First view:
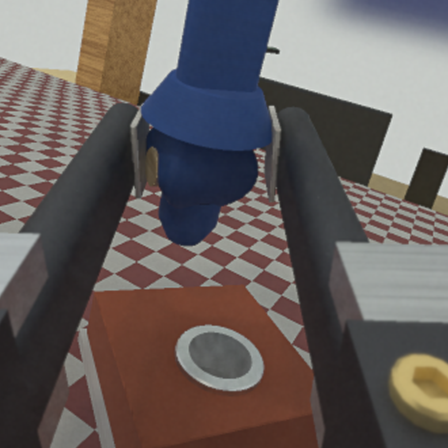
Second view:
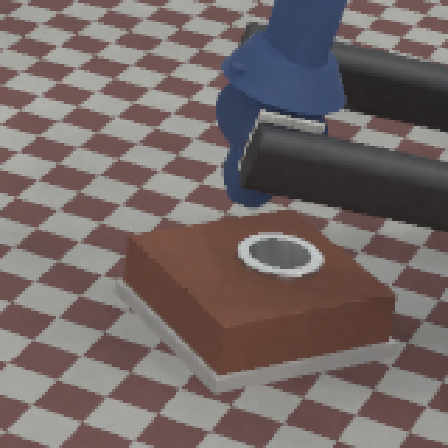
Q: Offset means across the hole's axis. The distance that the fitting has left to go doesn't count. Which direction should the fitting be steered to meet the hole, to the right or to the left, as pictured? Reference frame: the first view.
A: It should be steered to the right.

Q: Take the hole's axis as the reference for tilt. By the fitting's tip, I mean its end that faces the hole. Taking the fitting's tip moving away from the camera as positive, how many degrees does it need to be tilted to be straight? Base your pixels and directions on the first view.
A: -10°

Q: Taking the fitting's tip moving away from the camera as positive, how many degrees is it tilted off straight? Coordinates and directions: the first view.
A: 10°

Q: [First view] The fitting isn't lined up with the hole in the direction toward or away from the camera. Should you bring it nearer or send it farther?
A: Nearer
